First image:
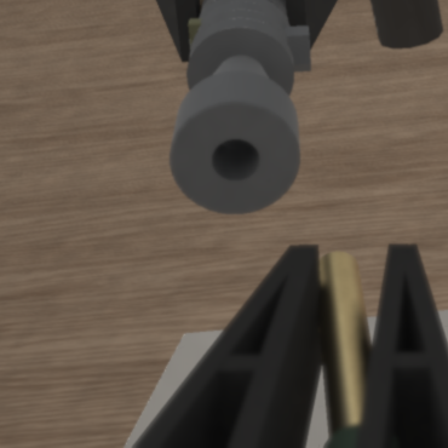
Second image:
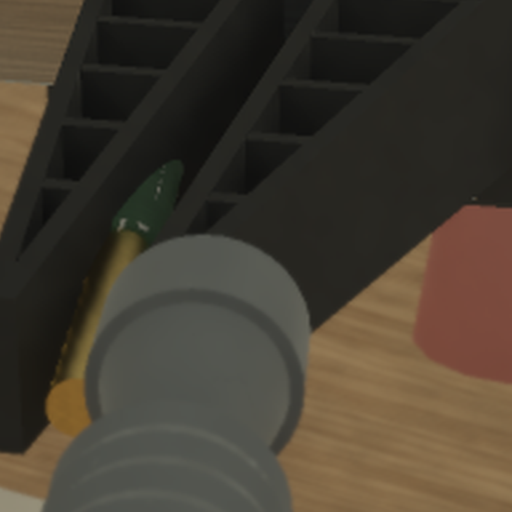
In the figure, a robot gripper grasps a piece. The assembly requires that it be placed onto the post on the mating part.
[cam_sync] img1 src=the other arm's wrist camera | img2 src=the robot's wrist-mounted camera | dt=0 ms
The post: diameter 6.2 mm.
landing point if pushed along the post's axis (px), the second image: (215, 279)
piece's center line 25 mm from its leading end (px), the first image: (240, 93)
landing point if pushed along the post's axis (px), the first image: (233, 195)
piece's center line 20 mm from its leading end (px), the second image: (186, 432)
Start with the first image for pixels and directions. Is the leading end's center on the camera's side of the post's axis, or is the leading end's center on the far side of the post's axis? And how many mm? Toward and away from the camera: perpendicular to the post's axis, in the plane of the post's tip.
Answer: camera's side, 12.9 mm
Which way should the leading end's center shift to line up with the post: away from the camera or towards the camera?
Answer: away
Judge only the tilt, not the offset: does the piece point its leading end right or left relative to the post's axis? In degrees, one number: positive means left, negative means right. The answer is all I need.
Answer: 0
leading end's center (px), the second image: (206, 330)
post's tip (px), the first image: (336, 270)
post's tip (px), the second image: (79, 408)
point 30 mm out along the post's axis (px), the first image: (324, 176)
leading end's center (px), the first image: (235, 160)
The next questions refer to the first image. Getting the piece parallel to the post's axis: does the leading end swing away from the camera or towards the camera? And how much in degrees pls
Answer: towards, 1°
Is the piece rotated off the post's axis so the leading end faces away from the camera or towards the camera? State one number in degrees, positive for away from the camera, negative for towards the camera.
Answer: 1
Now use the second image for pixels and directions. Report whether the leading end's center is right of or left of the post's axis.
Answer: right
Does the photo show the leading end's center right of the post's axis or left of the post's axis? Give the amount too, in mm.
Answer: right, 9.5 mm
